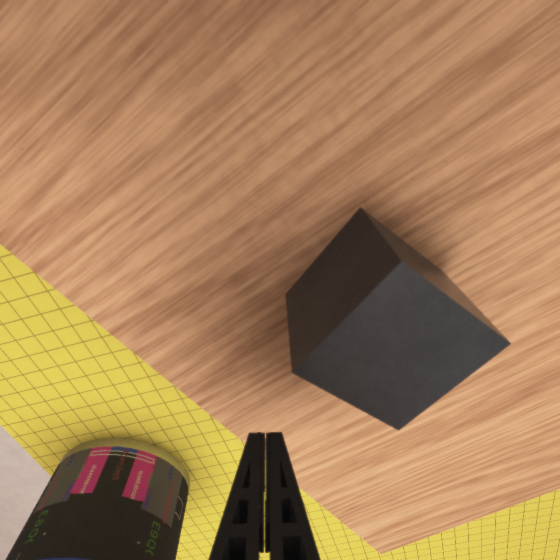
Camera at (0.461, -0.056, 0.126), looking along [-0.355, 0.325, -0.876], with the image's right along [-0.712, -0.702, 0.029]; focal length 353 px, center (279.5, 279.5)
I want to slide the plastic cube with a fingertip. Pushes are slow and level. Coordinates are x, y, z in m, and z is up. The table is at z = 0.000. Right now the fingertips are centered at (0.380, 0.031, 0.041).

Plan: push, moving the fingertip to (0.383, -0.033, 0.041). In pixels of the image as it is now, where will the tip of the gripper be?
(398, 345)

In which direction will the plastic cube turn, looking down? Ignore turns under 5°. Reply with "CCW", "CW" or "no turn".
no turn

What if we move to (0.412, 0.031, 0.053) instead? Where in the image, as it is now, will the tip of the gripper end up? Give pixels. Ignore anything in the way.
(189, 438)
